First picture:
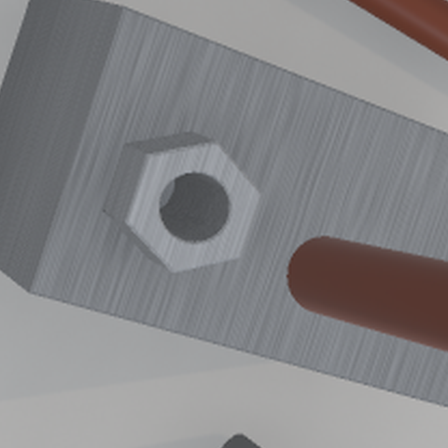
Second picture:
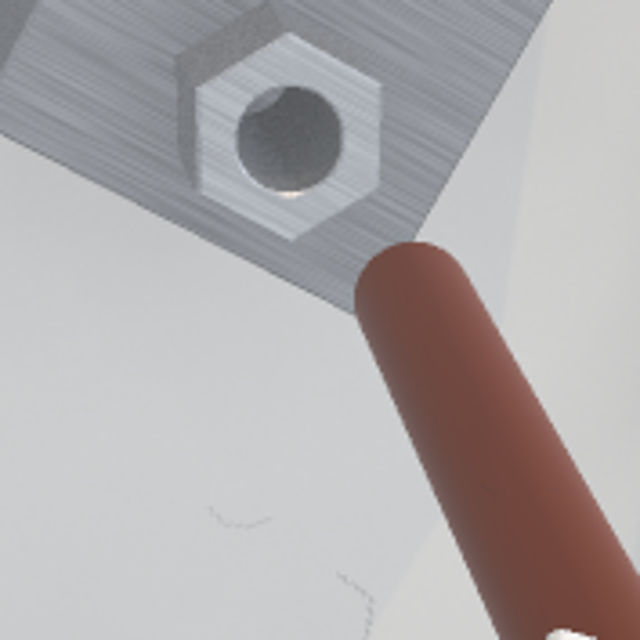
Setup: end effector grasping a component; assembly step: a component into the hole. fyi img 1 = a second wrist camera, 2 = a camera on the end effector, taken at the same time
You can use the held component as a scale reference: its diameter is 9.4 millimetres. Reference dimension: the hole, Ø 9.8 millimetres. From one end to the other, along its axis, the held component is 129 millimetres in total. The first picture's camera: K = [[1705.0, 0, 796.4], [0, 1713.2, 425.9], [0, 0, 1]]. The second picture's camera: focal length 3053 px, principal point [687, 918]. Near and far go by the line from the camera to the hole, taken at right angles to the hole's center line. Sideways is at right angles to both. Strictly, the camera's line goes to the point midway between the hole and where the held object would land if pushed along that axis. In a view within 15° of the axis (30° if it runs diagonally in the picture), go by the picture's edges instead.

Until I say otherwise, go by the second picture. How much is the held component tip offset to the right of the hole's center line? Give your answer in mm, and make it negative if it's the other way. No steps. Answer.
1.2
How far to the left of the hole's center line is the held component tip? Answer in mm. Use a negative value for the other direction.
-1.2
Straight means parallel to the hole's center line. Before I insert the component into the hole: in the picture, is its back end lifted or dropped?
Lifted
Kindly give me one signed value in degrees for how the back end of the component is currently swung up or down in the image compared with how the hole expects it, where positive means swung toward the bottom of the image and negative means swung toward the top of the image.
-3°
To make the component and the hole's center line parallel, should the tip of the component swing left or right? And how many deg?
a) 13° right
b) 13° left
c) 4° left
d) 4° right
c
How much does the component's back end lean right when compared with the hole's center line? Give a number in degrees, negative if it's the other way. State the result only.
-4
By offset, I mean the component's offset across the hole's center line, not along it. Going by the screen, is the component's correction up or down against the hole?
The correction is down on the screen.
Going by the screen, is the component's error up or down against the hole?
The error is up on the screen.
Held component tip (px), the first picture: [324, 275]
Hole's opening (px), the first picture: [195, 207]
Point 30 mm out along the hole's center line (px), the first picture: [271, 244]
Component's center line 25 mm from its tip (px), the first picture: [418, 298]
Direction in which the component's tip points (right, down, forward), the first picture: [-0.63, -0.17, 0.76]
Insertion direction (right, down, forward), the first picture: [-0.59, -0.26, 0.76]
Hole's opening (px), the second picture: [290, 141]
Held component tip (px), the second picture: [412, 299]
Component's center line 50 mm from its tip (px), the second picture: [526, 522]
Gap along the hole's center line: 45.2 mm
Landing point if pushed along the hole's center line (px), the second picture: [303, 132]
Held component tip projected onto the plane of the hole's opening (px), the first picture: [202, 214]
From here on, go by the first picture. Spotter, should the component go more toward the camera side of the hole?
Yes
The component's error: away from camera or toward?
Away from the camera.
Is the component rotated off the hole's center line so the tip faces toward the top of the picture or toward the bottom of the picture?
Down
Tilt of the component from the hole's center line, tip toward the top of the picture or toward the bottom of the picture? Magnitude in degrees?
Down, 5°
